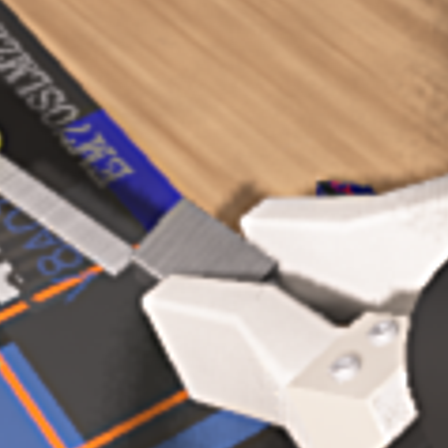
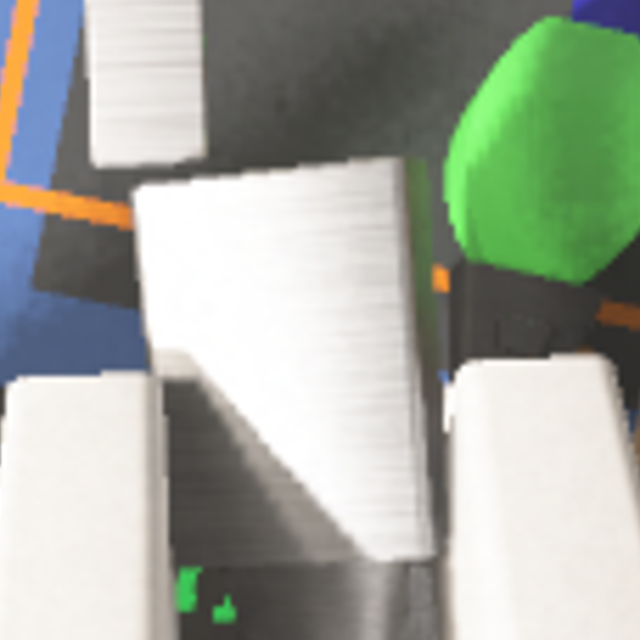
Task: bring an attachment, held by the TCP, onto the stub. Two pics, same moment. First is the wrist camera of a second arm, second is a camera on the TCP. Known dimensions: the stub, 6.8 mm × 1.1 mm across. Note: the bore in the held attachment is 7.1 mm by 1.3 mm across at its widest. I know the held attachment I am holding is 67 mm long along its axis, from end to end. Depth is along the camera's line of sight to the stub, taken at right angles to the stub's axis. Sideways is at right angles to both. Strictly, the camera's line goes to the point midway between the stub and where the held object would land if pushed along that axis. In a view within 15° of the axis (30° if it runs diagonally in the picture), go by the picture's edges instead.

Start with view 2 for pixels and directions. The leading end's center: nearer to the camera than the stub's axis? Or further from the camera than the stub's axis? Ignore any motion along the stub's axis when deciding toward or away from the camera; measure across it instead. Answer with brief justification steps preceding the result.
View 2: leading end at [280, 170], stub at [150, 164]
View 1: leading end at [159, 237], stub at [127, 264]
Let g be the gap along the axis, d the offset away from view 2's camera, and s the offset to the right in view 2
s ≈ 7.5 mm
In view 2 it looks 0.6 mm out along the axis: 0.99 g + 0.17 d - 0.01 s = 0.6
In view 1 it looks -7.5 mm across the axis (down is positive): 0.5 d - 0.86 s = -7.5
Solving: g = 1.0 mm, d = -2.1 mm
Final answer: Nearer
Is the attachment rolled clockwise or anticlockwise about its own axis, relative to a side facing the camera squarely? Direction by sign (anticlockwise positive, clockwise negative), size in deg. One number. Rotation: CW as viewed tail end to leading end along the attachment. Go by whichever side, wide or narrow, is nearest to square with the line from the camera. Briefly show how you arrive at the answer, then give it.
Across its leading end, its midline runs from [150, 184] to [416, 156]
Square to the camera, that would run from [145, 184] to [417, 156]
So it's rolled about 12° anticlockwise
Final answer: 12
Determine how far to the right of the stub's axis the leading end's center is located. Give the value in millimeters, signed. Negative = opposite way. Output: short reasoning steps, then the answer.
Leading end at [280, 170], stub at [150, 164]
Gap along the axis ≈ 1.0 mm
Pushed straight on, it lands at [280, 153]
Its miss has a component of 130.3 px to the right
Scale that way ≈ 17.3 px/mm
Offset = 130.3 / 17.3 = 7.5 mm
Final answer: 7.5
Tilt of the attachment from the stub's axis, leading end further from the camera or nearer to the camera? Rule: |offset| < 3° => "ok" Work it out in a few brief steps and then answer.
If it were straight, the attachment would be seen about 81° from end-on
It's seen about 89° from end-on
Its tail end leans 89 - 81 = 8° further from the camera, so its leading end points nearer to the camera
Final answer: Nearer
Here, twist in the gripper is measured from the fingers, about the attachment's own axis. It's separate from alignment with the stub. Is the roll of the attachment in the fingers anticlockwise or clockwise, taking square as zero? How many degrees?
Anticlockwise, 15°
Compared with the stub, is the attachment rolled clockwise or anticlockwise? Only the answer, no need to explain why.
Anticlockwise
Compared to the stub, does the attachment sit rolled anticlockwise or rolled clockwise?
Anticlockwise
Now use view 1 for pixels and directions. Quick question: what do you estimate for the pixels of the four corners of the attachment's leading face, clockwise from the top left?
[183, 194], [190, 219], [135, 280], [127, 256]
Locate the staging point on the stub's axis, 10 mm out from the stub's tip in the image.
[166, 292]
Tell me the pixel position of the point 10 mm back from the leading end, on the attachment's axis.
[201, 267]
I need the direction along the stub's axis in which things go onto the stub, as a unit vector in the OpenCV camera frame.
[-0.73, -0.42, 0.55]
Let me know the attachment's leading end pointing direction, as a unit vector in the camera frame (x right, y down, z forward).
[-0.76, -0.49, 0.42]
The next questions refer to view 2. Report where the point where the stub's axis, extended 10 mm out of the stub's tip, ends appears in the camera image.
[156, 336]
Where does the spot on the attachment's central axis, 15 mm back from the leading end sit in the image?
[302, 430]
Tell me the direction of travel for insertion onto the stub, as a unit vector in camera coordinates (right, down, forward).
[-0.04, -1.00, -0.06]
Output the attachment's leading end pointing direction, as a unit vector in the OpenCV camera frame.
[-0.10, -0.98, -0.20]
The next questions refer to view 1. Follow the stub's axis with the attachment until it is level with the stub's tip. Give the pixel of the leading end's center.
[156, 235]
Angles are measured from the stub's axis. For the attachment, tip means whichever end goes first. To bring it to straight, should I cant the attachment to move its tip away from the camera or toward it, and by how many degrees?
Tip away from the camera, 8°
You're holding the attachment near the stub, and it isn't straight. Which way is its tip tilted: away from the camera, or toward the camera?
toward
